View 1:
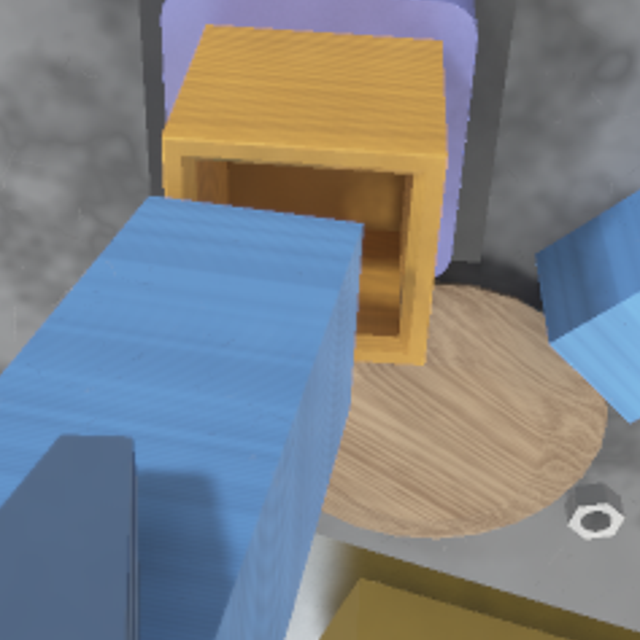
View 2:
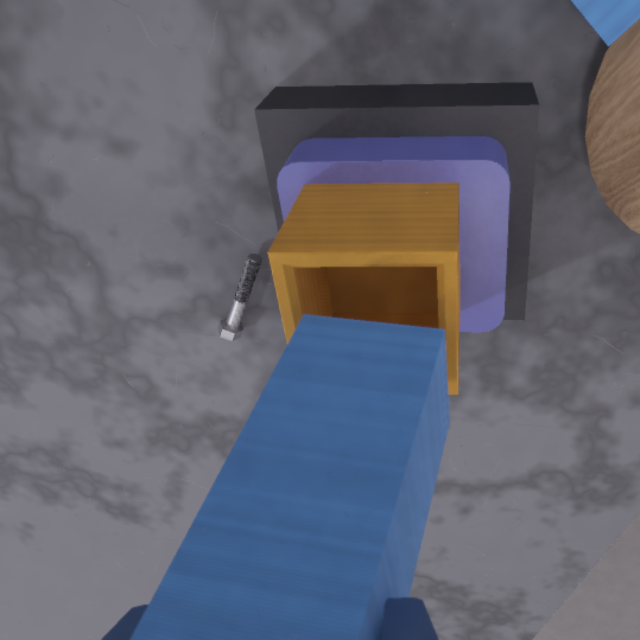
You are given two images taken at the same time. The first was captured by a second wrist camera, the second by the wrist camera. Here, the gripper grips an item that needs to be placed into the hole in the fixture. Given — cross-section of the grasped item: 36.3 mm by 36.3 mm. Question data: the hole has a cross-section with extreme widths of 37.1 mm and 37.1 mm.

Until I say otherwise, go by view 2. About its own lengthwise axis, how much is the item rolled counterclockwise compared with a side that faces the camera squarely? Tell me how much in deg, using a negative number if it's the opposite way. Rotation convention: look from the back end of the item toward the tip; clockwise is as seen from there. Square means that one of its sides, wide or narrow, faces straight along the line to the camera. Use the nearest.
19

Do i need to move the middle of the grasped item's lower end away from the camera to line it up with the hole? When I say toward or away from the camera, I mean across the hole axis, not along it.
No

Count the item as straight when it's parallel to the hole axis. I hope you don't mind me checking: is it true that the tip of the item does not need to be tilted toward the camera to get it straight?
Yes

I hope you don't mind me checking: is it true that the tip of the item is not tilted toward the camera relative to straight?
No

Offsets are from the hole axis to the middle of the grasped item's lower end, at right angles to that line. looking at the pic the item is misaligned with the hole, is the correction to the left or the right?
to the left
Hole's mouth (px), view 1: (301,259)
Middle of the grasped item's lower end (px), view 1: (252,303)
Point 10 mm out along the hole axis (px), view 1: (295,297)
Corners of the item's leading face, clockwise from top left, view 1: (149,195), (363,223), (350,407), (150,377)
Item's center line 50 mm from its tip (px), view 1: (150,508)
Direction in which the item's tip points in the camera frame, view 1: [0.15, -0.34, 0.93]
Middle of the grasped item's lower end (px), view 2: (380,371)
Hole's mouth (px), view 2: (370,329)
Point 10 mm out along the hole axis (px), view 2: (365,352)
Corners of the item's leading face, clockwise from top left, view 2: (303,314), (445,329), (449,422), (327,406)
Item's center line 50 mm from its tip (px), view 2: (317,545)
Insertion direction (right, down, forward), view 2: [0.04, -0.58, 0.81]
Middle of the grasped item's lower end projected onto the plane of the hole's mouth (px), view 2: (384,351)
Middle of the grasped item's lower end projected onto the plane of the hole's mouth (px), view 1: (258,271)
